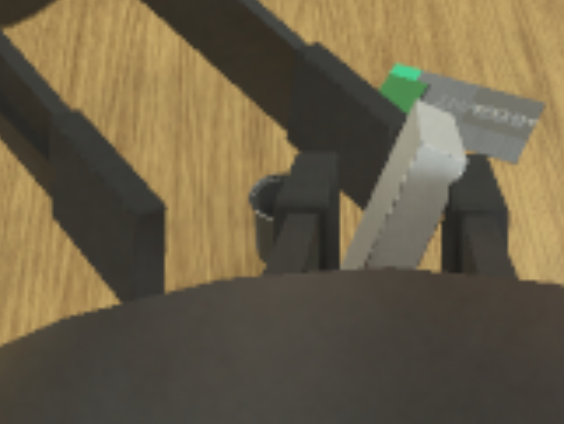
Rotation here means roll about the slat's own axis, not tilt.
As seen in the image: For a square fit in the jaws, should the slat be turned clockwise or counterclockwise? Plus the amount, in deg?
23° counterclockwise

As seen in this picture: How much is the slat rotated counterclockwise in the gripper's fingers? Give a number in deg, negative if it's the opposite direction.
-23
